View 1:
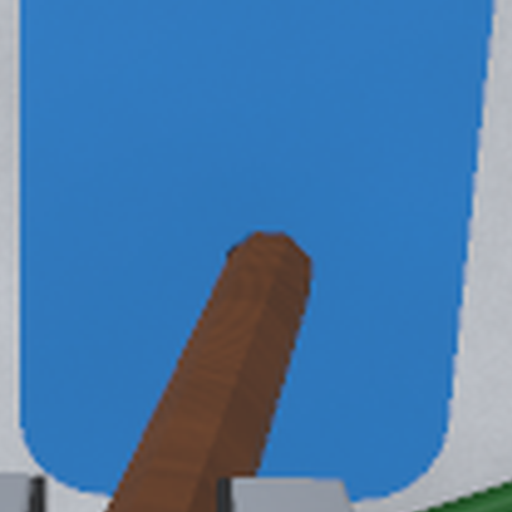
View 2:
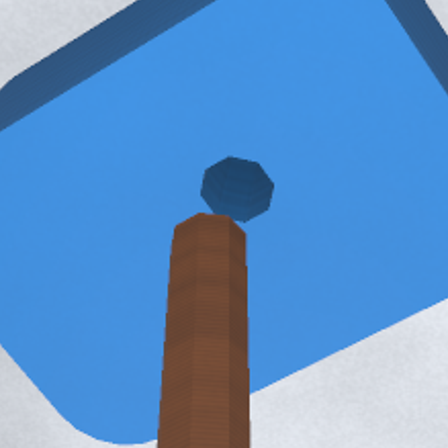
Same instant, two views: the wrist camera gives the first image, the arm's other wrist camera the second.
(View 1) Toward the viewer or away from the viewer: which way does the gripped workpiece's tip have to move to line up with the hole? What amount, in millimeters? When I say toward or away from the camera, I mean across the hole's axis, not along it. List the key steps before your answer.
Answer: View 1: tip at (270, 272), hole at (265, 269)
View 2: tip at (208, 240), hole at (237, 189)
Let g be the gap along the axis, d the offset away from view 1's camera, and s the offset to the right in view 1
s ≈ 0.5 mm
In view 1 it looks 0.4 mm out along the axis: 0.4 g + 0.92 d = 0.4
In view 2 it looks 6.2 mm out along the axis: 0.53 g - 0.74 d - 0.41 s = 6.2
Solving: g = 7.9 mm, d = -3.0 mm
=> away, 3.0 mm
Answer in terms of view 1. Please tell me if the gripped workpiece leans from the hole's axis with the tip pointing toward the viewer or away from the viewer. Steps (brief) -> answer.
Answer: Tip at (270, 272)
30 mm back along its center line: (215, 415)
If it were straight, that would be at (306, 425)
The difference has a component of 23.3 px toward the viewer
At about 11.57 px/mm, that's 23.3 / 11.57 = 2.0 mm
Its tail end leans asin(2.0 / 30) = 4° that way, so its tip points away from the viewer
=> away
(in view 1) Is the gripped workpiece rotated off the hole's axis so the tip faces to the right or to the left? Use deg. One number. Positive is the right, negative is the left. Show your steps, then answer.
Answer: Tip at (270, 272)
30 mm back along its center line: (215, 415)
If it were straight, that would be at (306, 425)
The difference has a component of 86.9 px to the left
At about 12.93 px/mm, that's 86.9 / 12.93 = 6.7 mm
Its tail end leans asin(6.7 / 30) = 13° that way, so its tip points to the right
=> 13
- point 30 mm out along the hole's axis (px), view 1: (296, 409)
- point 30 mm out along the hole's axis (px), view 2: (196, 361)
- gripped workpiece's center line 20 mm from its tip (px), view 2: (204, 393)
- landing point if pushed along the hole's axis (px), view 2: (218, 202)
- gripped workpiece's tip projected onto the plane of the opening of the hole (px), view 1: (263, 242)
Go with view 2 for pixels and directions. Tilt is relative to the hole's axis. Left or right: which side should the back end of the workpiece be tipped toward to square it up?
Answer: Left
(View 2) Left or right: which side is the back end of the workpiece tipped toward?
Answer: Right
